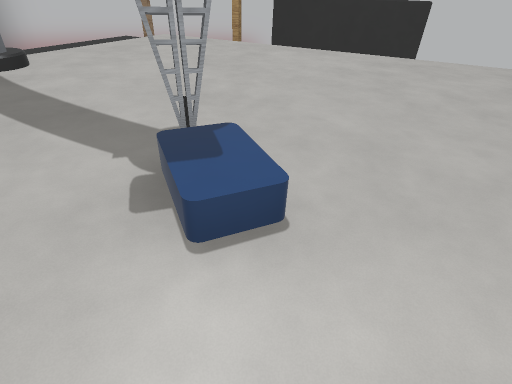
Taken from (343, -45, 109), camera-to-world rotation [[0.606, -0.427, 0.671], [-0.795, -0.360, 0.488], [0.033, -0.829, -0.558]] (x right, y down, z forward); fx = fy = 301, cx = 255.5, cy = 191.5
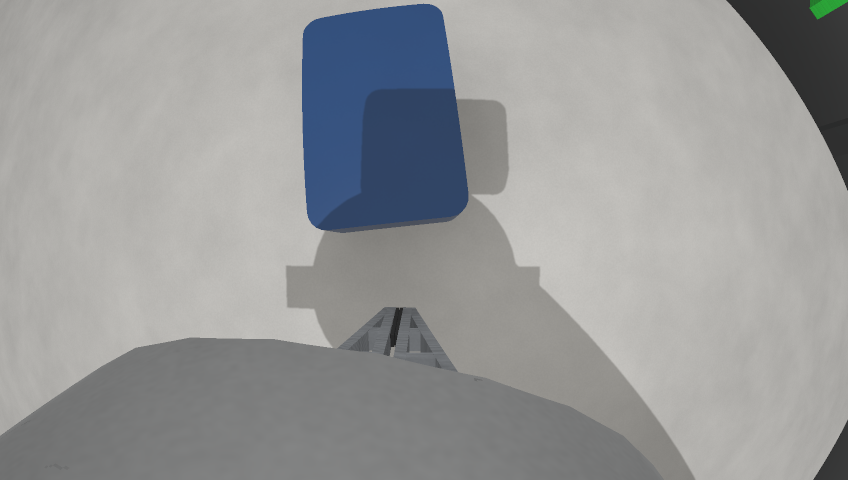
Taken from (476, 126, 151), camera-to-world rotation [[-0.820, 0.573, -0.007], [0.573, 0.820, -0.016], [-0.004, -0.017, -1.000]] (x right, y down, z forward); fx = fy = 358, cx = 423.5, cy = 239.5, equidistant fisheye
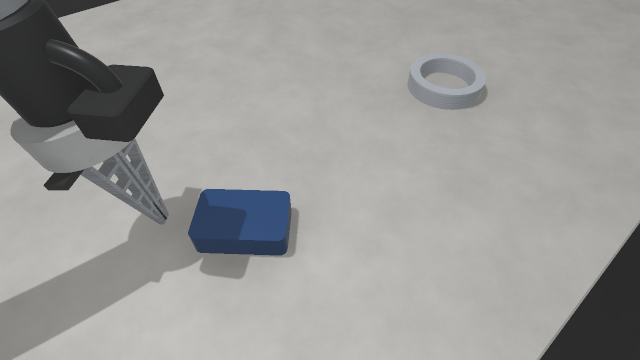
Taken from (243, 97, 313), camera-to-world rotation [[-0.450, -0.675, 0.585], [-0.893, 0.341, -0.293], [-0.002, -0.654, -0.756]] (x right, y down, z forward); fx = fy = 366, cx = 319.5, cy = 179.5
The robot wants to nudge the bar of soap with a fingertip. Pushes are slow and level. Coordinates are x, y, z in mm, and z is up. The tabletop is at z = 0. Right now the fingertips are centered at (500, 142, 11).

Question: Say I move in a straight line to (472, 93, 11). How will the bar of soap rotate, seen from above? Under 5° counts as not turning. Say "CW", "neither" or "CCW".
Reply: neither

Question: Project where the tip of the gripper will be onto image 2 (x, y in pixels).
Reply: (386, 171)

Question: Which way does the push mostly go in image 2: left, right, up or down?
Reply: up

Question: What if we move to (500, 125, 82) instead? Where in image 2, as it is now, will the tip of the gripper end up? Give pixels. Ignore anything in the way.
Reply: (327, 310)

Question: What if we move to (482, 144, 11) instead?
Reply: (440, 291)

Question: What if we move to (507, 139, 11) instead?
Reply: (381, 316)

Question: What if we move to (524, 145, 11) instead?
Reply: (355, 350)
